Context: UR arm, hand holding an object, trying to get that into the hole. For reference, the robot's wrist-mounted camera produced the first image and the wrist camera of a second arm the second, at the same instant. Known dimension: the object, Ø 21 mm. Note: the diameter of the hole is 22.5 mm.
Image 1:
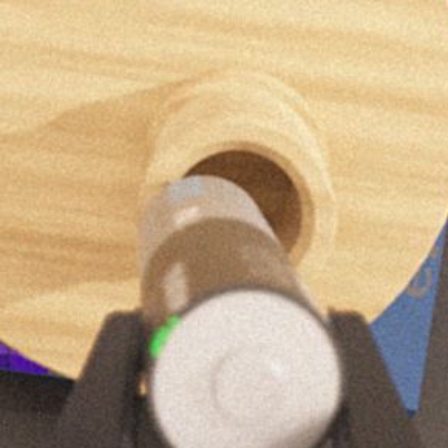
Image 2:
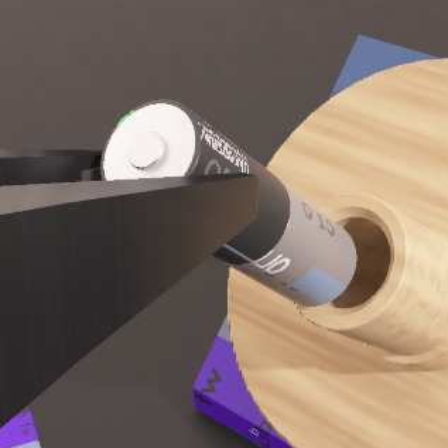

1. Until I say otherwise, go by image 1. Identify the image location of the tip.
(201, 238)

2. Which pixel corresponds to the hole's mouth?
(236, 218)

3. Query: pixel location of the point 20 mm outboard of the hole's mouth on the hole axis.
(236, 253)

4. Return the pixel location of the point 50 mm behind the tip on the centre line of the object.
(229, 328)

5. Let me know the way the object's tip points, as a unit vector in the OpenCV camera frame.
[-0.10, -0.01, 1.00]

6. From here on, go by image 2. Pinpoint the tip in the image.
(316, 264)

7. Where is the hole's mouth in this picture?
(344, 260)

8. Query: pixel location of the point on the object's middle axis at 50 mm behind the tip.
(207, 191)

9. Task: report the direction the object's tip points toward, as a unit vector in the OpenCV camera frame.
[0.35, 0.34, 0.87]

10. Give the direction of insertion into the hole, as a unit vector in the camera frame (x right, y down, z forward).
[0.45, 0.29, 0.84]

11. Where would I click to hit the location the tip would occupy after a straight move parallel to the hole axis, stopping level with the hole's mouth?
(321, 266)

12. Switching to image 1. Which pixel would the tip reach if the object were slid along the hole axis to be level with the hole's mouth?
(201, 235)

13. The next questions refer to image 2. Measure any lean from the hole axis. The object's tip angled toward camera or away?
away

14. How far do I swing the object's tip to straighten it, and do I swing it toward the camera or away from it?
4.9°, toward the camera

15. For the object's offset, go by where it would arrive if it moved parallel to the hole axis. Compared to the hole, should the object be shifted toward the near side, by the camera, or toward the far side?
Toward the near side, 5 mm.

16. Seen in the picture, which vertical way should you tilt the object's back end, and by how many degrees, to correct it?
Down, 4.6°

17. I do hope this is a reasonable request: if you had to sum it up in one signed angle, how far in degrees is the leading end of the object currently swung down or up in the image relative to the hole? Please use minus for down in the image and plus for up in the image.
-4.6°

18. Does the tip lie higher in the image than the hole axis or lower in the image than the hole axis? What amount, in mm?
Lower, 4 mm

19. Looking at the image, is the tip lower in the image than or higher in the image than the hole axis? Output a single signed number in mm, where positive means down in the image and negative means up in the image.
4

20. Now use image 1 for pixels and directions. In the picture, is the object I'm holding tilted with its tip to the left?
Yes

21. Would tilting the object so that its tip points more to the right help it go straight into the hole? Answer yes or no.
yes
